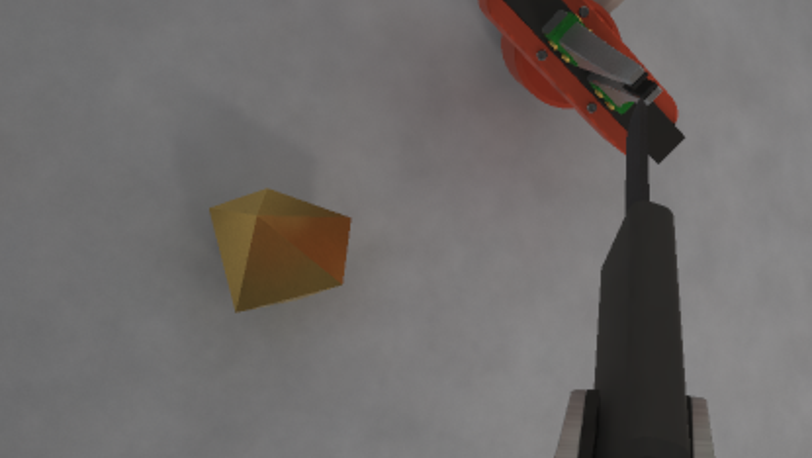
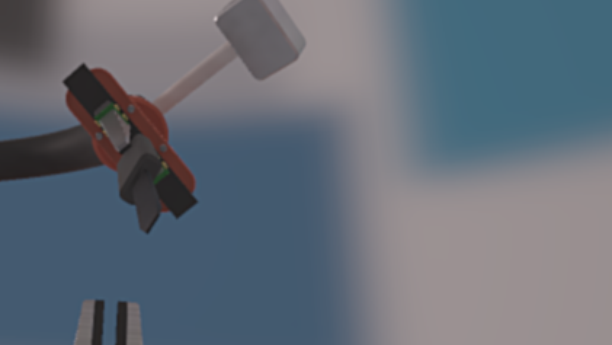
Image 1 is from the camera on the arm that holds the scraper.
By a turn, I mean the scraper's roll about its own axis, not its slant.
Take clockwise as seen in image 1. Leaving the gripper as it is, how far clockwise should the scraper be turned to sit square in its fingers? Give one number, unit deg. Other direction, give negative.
-19
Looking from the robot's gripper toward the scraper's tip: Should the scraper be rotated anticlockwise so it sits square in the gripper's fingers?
yes
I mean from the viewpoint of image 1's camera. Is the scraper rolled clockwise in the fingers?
yes
